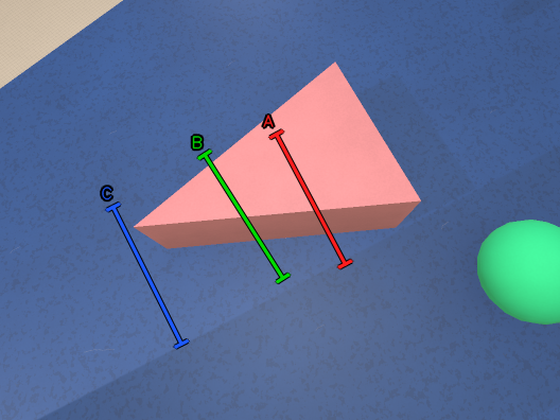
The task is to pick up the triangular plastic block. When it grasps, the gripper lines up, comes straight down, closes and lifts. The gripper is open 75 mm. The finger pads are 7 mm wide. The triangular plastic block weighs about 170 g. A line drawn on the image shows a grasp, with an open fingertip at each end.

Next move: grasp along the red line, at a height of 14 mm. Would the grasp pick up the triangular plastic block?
Yes.
